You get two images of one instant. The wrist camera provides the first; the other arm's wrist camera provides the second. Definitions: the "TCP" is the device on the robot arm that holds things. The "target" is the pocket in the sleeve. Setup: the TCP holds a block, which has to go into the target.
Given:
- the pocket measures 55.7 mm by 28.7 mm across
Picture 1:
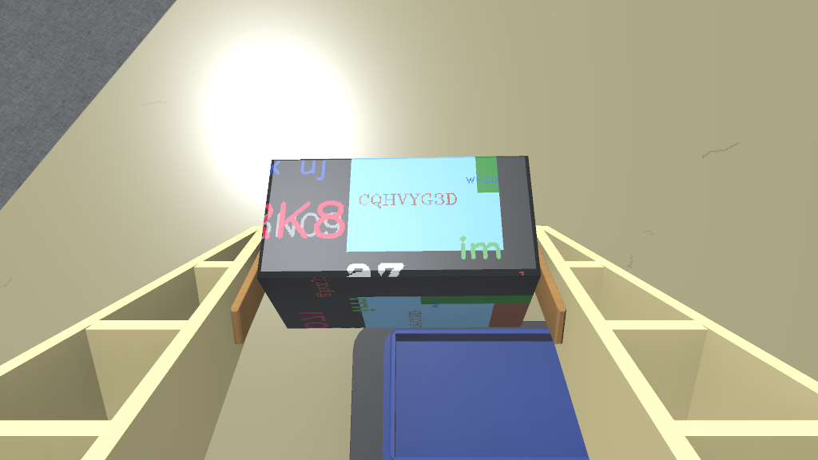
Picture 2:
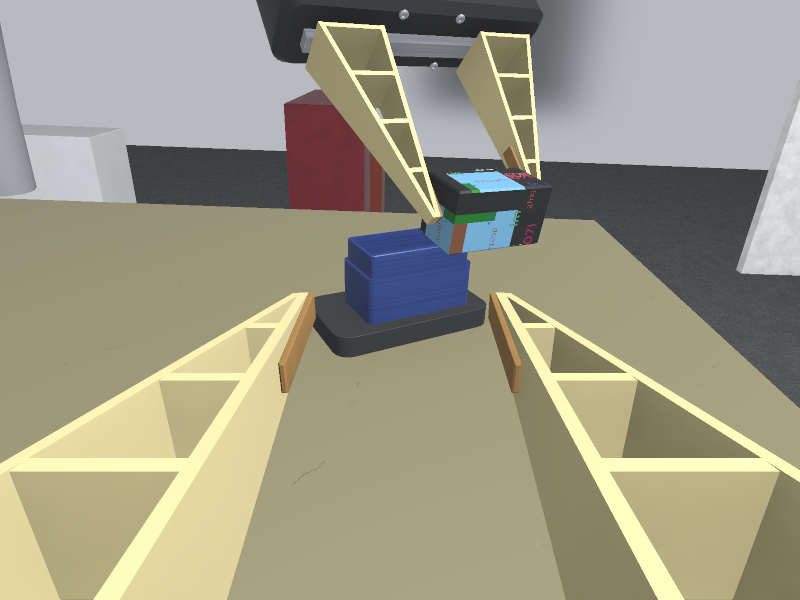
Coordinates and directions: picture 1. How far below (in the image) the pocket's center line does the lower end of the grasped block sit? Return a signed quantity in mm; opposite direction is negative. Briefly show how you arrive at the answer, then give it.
Leading end at (403, 275), pocket at (511, 393)
Gap along the axis ≈ 6.2 mm
Pushed straight in, it lands at (404, 282)
Its miss has a component of 110.8 px toward the top of the picture
Scale that way ≈ 4.04 px/mm
Offset = 110.8 / 4.04 = 27.4 mm
Answer: -27.4
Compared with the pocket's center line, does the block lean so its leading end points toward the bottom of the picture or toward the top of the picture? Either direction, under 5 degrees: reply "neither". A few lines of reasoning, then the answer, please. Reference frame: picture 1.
Leading end at (403, 275)
30 mm back along its center line: (398, 215)
If it were straight, that would be at (402, 232)
The difference has a component of 17.6 px toward the top of the picture
At about 4.64 px/mm, that's 17.6 / 4.64 = 3.8 mm
Its tail end leans asin(3.8 / 30) = 7° that way, so its leading end points toward the bottom of the picture
Answer: Down
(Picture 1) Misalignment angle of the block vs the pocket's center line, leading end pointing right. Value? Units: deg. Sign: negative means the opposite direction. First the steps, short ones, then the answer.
Leading end at (403, 275)
30 mm back along its center line: (398, 215)
If it were straight, that would be at (402, 232)
The difference has a component of 4.2 px left
At about 4.97 px/mm, that's 4.2 / 4.97 = 0.8 mm
Its tail end leans asin(0.8 / 30) = 2° that way, so its leading end points right
Answer: 2
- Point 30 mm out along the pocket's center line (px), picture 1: (535, 376)
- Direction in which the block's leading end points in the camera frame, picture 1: [0.03, 0.47, 0.88]
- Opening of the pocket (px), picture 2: (408, 239)
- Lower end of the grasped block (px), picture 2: (479, 238)
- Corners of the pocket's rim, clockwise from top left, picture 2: (349, 237), (438, 225), (466, 241), (372, 255)
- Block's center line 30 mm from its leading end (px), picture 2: (491, 181)
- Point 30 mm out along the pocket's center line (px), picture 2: (410, 183)
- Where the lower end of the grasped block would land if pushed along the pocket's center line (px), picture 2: (477, 249)
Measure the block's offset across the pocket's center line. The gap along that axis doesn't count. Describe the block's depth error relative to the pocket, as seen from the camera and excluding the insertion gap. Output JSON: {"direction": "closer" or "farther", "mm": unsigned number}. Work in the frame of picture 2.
{"direction": "closer", "mm": 8.8}
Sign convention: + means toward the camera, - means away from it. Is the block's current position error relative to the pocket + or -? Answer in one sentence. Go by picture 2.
The error is +.
